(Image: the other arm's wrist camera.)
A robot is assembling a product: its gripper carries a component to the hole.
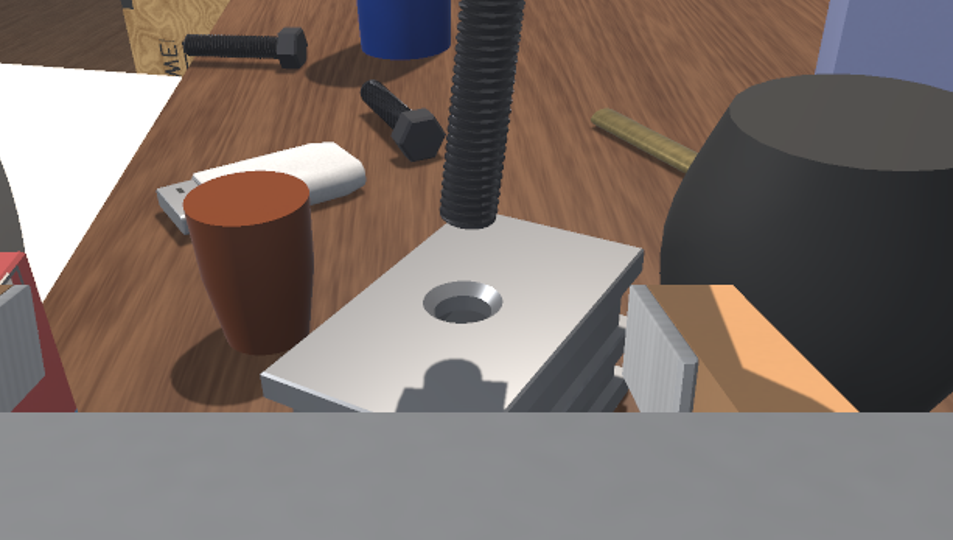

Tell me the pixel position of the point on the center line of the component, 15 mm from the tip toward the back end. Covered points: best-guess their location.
(479, 110)

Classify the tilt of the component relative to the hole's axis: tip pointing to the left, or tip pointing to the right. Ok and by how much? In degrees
6° left

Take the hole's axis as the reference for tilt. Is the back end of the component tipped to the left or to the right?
right

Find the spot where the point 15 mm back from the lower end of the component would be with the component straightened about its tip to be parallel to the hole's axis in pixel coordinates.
(466, 108)

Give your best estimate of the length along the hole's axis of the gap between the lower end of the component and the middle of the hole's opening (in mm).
20

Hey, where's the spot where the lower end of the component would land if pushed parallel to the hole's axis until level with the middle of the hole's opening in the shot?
(469, 336)

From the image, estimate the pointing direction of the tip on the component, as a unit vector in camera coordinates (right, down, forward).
[-0.07, 0.79, 0.61]

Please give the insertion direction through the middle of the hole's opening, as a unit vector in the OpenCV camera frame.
[0.04, 0.81, 0.58]

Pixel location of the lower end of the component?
(467, 216)

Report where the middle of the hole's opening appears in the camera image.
(462, 301)

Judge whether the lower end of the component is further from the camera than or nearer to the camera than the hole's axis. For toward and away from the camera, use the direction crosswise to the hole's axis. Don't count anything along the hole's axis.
nearer

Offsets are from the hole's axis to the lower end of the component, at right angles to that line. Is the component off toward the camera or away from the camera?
toward the camera

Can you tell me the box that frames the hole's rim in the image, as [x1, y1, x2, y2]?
[434, 286, 491, 317]
